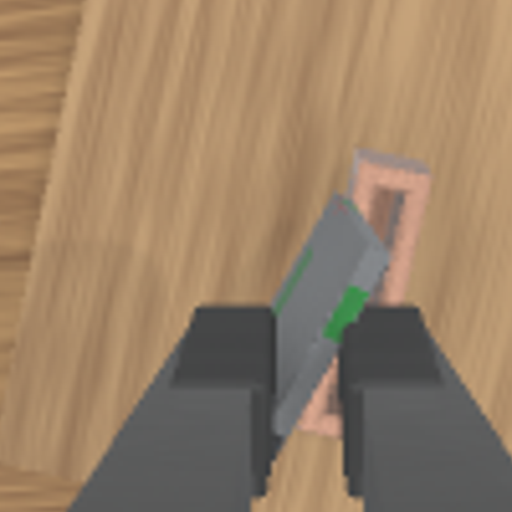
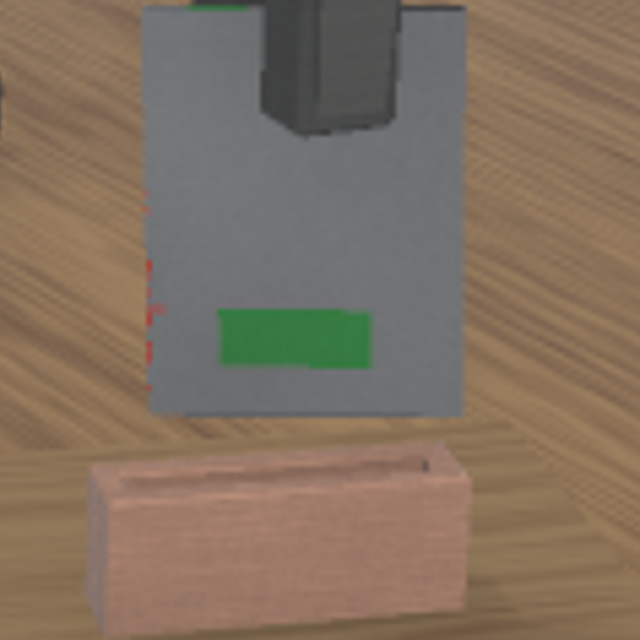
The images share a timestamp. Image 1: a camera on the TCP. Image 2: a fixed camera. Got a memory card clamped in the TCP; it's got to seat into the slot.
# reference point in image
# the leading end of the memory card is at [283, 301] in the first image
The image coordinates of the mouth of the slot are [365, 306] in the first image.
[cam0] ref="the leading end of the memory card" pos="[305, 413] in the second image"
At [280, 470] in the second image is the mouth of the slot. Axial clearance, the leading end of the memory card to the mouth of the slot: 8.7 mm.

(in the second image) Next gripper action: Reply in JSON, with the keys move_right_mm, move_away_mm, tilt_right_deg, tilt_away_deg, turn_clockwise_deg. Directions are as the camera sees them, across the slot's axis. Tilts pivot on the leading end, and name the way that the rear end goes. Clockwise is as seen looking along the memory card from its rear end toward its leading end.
{"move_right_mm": -1.8, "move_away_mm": 8.5, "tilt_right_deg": 3, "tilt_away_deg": -3, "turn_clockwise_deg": -17}
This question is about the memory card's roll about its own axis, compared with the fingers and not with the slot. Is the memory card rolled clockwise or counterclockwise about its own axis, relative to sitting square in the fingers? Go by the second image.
Clockwise
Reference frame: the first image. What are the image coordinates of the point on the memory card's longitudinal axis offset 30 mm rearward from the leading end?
[303, 377]
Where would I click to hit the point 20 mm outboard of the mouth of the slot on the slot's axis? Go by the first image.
[372, 355]
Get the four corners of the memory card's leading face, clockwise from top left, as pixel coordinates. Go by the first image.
[334, 190], [353, 201], [233, 409], [214, 399]
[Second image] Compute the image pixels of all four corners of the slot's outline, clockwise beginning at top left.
[123, 472], [424, 452], [435, 467], [131, 488]
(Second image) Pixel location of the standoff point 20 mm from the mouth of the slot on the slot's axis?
[291, 234]
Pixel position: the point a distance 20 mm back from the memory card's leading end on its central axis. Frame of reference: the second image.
[304, 162]
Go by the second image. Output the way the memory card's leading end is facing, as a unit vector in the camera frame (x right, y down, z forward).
[0.01, 0.96, 0.28]
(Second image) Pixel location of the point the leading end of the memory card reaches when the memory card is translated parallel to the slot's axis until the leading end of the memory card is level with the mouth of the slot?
[300, 516]
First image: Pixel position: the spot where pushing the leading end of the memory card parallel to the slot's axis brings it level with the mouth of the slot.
[284, 283]
